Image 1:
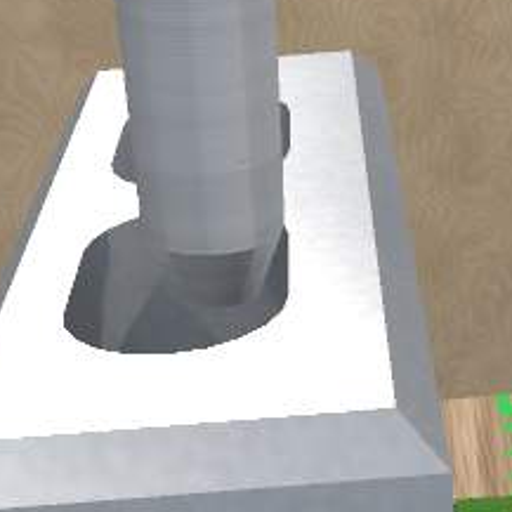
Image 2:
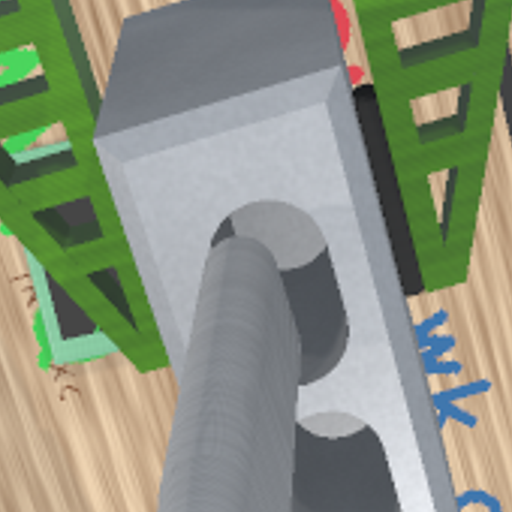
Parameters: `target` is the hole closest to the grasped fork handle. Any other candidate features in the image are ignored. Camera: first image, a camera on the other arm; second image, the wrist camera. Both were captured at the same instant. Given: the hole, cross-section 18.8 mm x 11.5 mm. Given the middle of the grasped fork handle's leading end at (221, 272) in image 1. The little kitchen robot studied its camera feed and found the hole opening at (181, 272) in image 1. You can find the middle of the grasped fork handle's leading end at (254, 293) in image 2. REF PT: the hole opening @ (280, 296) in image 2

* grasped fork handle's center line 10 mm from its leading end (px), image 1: (205, 77)
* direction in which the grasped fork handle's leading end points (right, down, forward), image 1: [0.01, 0.81, 0.59]
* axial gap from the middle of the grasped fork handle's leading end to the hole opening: 0.03 cm
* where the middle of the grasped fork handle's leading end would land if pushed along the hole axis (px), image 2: (254, 292)
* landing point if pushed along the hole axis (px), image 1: (222, 277)
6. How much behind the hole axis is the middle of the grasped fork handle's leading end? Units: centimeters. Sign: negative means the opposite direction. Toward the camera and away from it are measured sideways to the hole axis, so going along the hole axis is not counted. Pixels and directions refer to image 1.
-0.13
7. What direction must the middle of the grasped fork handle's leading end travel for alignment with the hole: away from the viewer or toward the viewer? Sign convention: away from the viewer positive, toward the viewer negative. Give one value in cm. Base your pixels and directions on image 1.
0.13
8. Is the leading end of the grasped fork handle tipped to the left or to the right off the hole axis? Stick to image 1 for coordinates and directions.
left
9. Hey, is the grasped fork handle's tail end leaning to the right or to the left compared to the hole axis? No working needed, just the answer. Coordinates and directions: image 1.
right
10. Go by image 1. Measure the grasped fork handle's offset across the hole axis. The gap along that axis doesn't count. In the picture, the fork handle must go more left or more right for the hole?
More left
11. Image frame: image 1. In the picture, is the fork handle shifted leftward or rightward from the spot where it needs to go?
It's shifted rightward.
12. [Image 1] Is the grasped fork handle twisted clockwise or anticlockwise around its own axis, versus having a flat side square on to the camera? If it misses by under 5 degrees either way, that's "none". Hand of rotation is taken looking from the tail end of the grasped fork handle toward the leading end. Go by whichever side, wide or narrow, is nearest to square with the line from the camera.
none
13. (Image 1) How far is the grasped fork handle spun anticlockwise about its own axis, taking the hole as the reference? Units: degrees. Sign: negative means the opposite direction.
1
